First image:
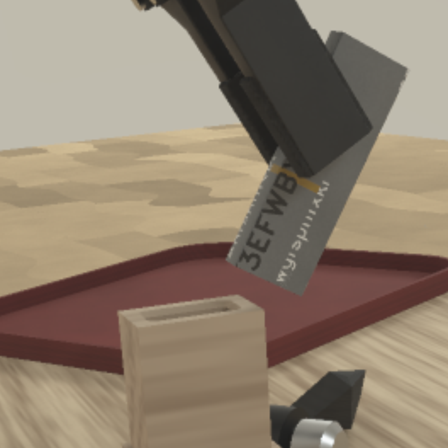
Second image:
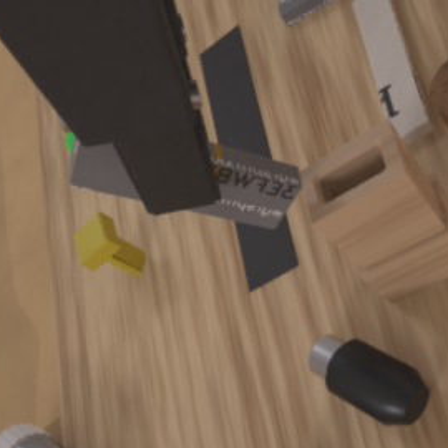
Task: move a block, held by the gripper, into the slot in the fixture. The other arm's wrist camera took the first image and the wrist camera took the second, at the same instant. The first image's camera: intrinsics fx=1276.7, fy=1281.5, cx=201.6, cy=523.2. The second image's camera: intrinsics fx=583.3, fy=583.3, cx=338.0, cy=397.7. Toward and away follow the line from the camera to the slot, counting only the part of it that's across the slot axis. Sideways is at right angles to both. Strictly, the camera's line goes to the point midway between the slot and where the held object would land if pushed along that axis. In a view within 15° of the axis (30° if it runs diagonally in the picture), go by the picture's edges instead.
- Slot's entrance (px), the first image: [189, 310]
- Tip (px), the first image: [263, 278]
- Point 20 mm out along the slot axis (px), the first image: [183, 226]
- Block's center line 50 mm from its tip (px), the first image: [355, 81]
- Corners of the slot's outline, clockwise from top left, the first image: [143, 312], [224, 301], [237, 308], [153, 320]
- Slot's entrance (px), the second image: [349, 171]
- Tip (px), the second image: [285, 199]
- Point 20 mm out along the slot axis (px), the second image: [313, 131]
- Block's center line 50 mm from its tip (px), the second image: [107, 155]
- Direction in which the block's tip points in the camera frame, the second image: [0.85, 0.04, 0.53]
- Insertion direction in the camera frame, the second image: [0.48, 0.20, 0.85]
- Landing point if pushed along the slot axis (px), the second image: [294, 207]
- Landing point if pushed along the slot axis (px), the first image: [264, 298]
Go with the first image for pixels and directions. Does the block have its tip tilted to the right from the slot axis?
No
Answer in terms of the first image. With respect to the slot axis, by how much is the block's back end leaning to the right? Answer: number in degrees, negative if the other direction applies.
29.0
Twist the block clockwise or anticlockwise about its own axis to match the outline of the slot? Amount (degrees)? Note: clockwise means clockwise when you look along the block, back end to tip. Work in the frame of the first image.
Anticlockwise, 0.5°
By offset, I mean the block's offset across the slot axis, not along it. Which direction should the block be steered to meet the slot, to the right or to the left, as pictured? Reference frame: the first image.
It should be steered to the left.
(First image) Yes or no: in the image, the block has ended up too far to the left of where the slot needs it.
No
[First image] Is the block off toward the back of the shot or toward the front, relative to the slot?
Toward the back
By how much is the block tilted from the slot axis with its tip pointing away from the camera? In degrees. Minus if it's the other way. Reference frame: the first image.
-7.2
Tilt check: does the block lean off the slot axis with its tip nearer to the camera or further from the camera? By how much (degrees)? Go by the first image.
Nearer, 7.2°
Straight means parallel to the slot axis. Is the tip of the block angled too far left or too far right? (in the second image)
Too far right
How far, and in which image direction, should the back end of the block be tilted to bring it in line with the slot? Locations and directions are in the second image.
25.9° to the right
